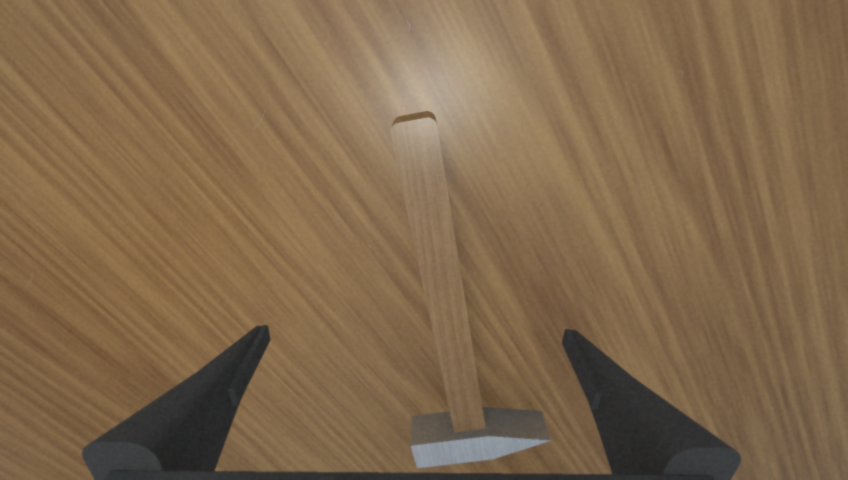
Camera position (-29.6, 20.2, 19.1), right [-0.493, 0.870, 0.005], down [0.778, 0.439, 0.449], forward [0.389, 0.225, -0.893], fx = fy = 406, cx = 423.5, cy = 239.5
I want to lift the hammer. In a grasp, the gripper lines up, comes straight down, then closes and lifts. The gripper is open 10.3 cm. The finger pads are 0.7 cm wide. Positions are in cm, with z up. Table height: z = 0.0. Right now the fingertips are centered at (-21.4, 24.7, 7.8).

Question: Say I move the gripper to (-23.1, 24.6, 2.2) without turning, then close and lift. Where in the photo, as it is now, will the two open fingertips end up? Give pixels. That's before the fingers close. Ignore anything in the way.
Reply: (322, 225) and (548, 229)

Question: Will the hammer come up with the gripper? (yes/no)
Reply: no
